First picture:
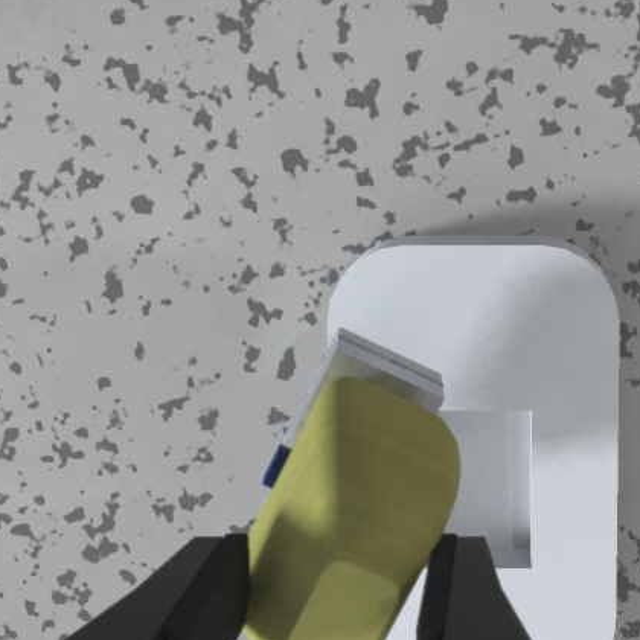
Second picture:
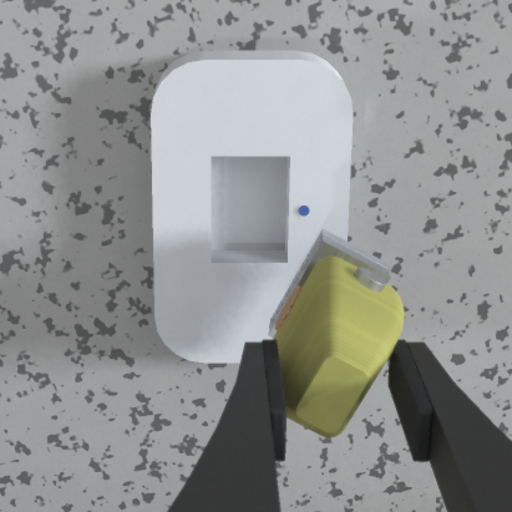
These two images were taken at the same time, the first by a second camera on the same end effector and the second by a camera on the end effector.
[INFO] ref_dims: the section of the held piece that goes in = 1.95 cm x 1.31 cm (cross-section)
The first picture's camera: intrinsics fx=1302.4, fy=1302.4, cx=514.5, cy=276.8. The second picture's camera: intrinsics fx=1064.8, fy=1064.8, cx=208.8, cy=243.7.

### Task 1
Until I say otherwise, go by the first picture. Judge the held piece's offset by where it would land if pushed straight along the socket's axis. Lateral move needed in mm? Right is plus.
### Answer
16.5 mm

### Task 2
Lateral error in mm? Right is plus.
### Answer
-16.5 mm

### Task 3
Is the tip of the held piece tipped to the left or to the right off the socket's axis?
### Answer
Left

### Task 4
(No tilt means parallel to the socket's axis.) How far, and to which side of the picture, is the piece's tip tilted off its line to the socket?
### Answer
6.7° to the left

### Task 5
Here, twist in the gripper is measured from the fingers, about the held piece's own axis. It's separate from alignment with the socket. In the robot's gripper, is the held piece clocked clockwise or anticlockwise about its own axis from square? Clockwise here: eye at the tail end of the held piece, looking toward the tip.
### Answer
Clockwise

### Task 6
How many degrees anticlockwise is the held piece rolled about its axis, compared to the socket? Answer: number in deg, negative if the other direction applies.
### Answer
-27.3

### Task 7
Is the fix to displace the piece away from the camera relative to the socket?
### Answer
Yes

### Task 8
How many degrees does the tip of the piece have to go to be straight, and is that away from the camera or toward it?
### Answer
3.4°, away from the camera

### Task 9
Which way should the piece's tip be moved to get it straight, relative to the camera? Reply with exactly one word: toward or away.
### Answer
away
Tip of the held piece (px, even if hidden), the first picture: (354, 419)
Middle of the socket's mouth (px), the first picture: (474, 490)
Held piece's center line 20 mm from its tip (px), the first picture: (349, 484)
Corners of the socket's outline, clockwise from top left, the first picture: (417, 410), (531, 410), (531, 568), (419, 568)
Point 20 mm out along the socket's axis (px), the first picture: (469, 545)
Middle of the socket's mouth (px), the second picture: (250, 210)
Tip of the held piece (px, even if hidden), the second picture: (328, 289)
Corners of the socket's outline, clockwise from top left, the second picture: (211, 156), (290, 156), (287, 262), (211, 262)
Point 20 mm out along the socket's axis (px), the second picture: (254, 246)
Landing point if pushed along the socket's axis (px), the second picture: (322, 270)
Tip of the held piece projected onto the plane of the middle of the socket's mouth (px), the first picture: (363, 398)

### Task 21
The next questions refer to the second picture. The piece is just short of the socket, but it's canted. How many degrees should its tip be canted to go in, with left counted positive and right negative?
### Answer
+4.4°

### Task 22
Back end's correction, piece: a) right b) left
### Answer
a
